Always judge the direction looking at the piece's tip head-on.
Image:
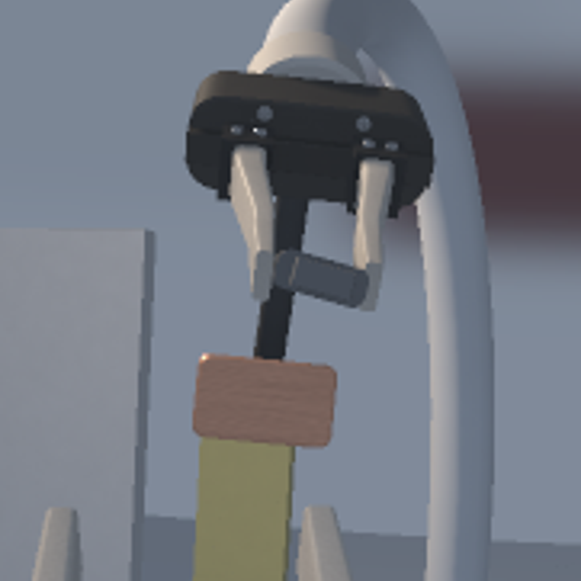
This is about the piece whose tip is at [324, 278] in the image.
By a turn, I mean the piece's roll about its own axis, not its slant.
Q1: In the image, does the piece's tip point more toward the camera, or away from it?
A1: Toward
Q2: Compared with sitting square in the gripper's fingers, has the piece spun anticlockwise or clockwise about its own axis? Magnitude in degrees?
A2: Clockwise, 10°
